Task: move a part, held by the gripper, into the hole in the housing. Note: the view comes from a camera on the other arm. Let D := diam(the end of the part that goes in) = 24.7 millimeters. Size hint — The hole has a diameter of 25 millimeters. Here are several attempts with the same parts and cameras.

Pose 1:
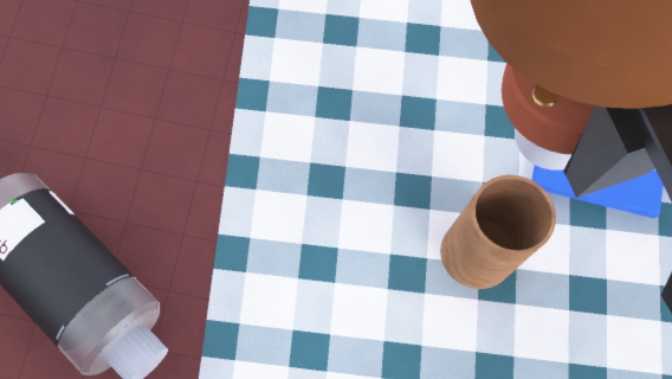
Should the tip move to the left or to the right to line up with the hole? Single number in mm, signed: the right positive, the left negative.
2.7
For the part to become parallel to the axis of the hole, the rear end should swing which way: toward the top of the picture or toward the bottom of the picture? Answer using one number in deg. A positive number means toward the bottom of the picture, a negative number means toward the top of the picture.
-1.6
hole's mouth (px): (513, 213)
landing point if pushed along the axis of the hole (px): (503, 195)

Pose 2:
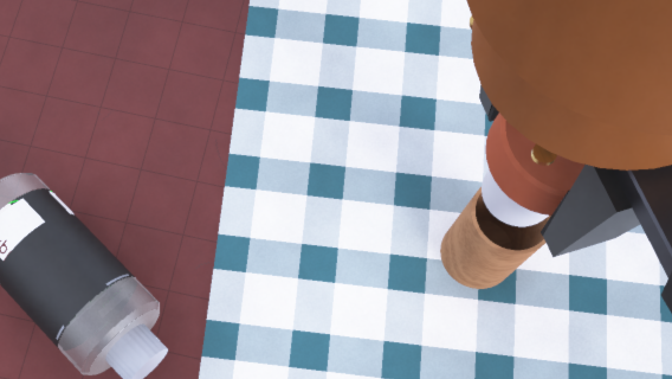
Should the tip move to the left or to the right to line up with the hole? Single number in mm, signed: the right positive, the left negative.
7.7
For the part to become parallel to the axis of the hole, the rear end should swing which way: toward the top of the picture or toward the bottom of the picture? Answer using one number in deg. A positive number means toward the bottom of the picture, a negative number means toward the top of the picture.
0.0
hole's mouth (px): (513, 213)
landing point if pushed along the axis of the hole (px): (491, 222)

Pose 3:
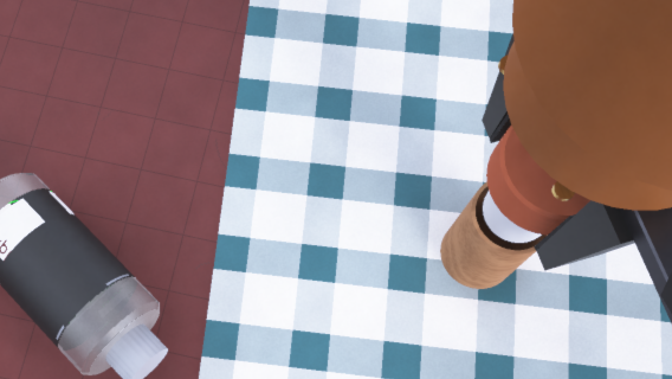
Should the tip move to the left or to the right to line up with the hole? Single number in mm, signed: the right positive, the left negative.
0.1
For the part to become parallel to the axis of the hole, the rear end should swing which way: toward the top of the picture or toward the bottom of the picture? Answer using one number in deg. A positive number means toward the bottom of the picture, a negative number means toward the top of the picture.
0.0
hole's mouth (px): (513, 213)
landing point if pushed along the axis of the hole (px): (513, 214)

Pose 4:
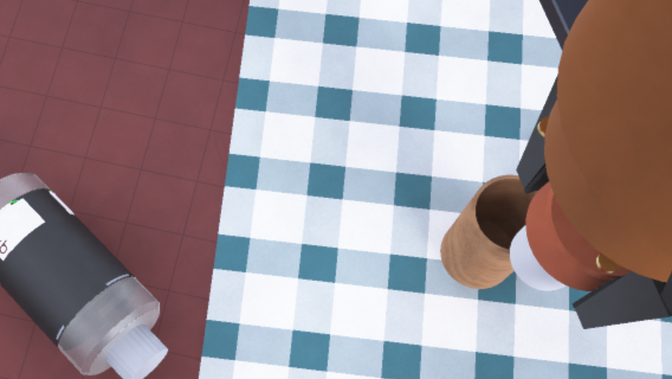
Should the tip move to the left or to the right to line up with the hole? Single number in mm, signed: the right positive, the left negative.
-5.3
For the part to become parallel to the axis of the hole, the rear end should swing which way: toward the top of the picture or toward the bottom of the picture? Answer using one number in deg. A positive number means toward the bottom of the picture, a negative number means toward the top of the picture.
-1.7
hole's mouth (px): (513, 213)
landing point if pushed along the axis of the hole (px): (535, 263)

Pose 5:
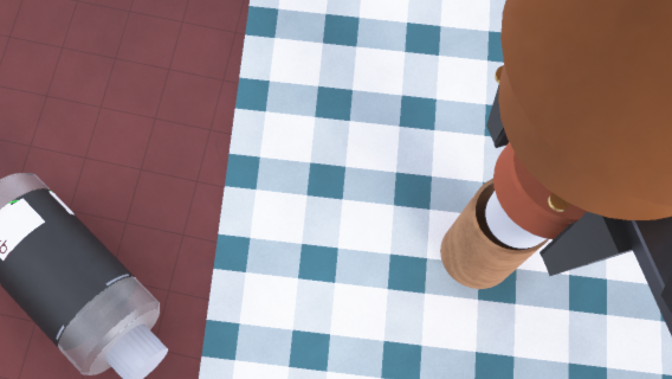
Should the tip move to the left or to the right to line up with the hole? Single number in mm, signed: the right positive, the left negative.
-0.5
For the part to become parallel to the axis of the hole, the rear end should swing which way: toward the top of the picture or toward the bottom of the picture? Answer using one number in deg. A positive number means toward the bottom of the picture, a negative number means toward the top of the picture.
0.7
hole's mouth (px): (513, 213)
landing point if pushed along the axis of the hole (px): (515, 219)

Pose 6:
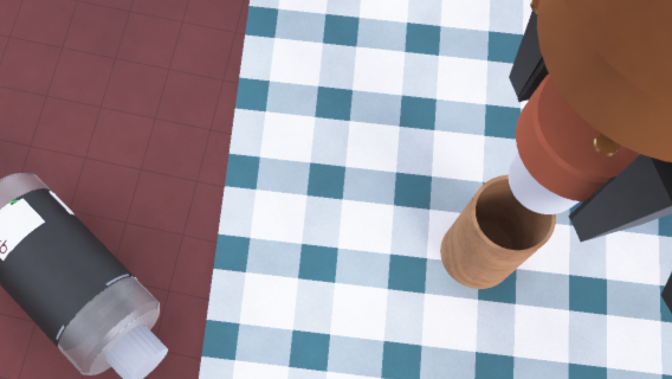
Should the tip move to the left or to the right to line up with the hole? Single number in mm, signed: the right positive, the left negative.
0.0
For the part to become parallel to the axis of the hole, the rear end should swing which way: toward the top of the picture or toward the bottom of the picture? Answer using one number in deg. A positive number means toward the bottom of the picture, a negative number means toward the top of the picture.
0.0
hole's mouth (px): (513, 213)
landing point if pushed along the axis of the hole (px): (513, 213)

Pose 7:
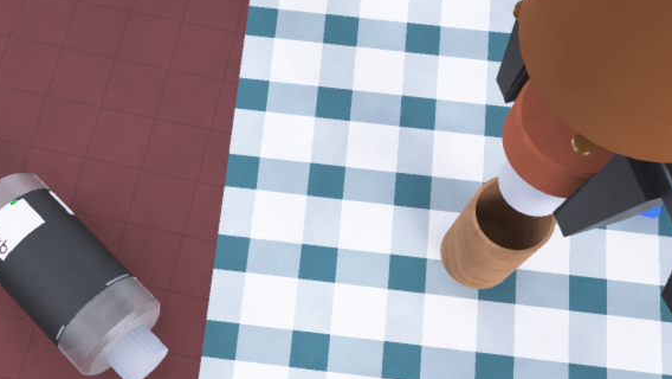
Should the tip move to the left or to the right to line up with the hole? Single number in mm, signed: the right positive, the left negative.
-0.3
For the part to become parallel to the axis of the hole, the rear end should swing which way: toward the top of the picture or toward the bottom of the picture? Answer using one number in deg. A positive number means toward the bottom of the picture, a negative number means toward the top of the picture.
3.3
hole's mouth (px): (513, 213)
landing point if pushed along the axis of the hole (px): (513, 206)

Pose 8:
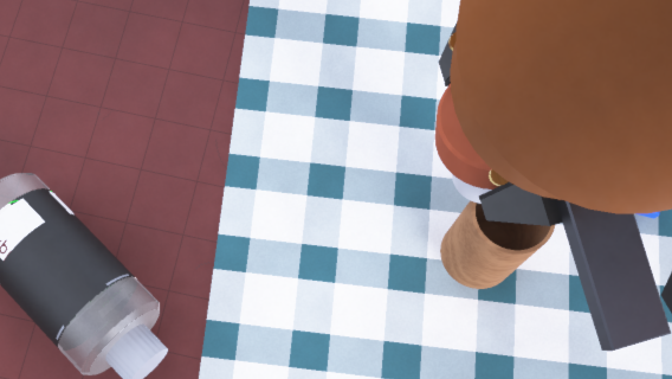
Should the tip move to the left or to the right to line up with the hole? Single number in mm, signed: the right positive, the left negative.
8.7
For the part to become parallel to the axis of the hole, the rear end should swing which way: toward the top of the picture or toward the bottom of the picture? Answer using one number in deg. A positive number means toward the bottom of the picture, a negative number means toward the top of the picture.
1.8
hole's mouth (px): (513, 213)
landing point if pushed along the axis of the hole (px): (483, 176)
